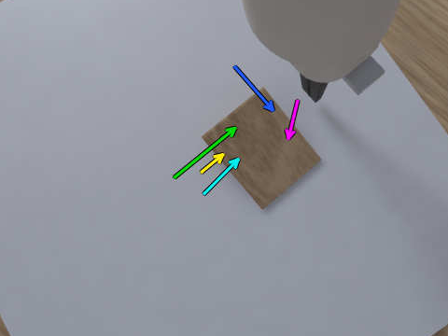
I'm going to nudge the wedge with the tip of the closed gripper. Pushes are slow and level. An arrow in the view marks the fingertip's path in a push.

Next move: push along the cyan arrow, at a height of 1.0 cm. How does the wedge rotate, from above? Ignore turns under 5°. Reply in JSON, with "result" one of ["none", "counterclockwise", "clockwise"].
{"result": "none"}
